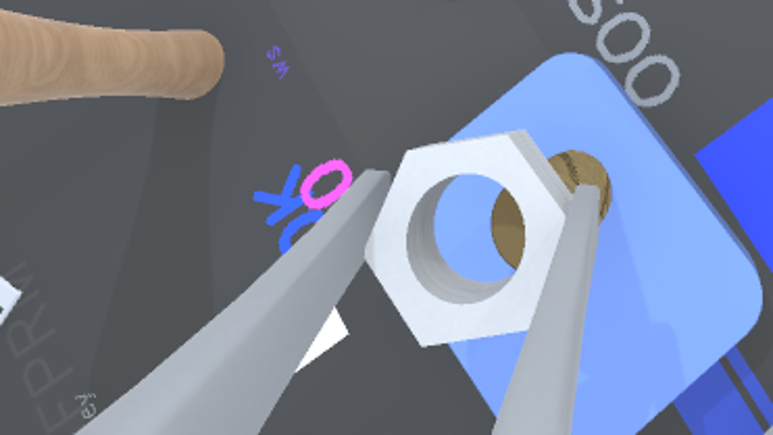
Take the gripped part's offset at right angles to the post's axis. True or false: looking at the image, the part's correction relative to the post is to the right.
True

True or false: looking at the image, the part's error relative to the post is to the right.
False
